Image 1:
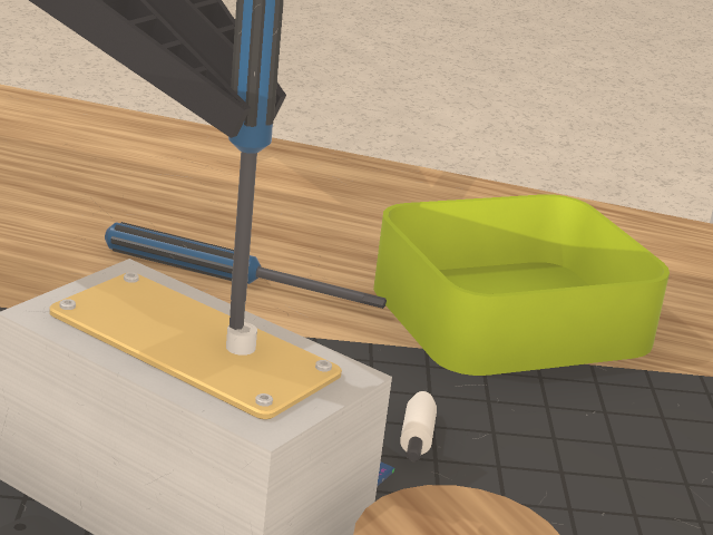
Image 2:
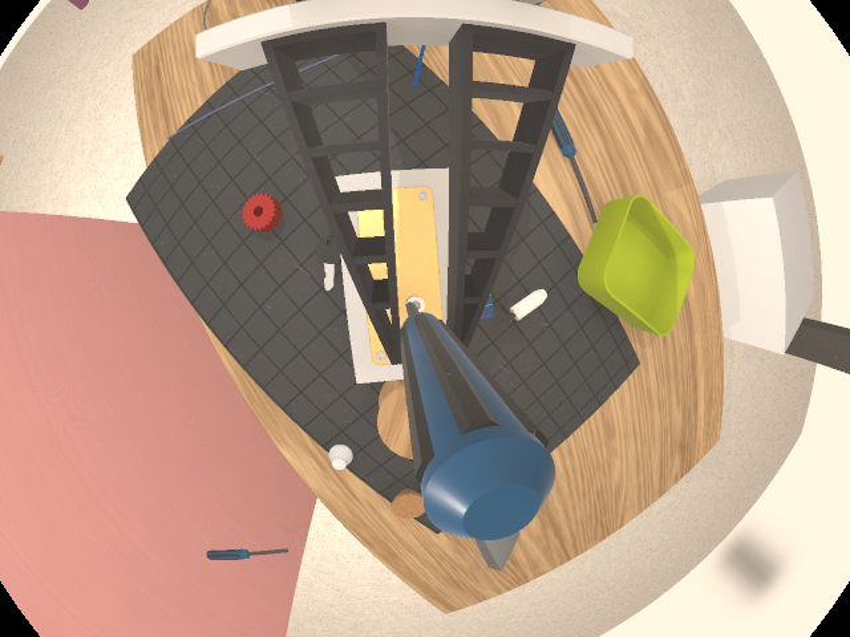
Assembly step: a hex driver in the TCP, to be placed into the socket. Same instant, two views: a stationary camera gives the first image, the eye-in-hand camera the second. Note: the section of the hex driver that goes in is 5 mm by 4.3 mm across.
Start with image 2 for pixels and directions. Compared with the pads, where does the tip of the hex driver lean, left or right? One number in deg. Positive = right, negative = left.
-1
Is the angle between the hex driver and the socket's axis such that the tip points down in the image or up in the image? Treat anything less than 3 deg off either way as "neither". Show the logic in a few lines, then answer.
Tip at (410, 306)
50 mm back along its center line: (418, 324)
If it were straight, that would be at (419, 324)
The difference has a component of 0.1 px down in the image
At about 2.77 px/mm, that's 0.1 / 2.77 = 0.0 mm
Its tail end leans asin(0.0 / 50) = 0° that way
Answer: neither
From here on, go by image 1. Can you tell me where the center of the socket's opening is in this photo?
(242, 329)
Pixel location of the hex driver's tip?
(236, 326)
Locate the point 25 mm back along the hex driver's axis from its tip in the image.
(241, 257)
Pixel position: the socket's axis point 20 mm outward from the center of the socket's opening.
(247, 274)
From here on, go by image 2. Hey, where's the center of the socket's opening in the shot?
(415, 305)
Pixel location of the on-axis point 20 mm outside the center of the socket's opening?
(419, 311)
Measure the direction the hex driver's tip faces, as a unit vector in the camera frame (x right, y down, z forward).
[-0.10, -0.17, 0.98]
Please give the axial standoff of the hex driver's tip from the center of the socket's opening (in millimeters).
1.7
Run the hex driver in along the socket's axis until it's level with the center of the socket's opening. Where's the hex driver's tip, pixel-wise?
(409, 305)
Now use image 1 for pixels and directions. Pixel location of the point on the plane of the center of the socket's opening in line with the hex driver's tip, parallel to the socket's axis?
(236, 331)
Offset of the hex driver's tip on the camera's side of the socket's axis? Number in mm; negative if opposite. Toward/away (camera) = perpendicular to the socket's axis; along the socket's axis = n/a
2.0
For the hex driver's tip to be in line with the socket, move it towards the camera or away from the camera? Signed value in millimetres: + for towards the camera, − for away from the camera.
-2.0
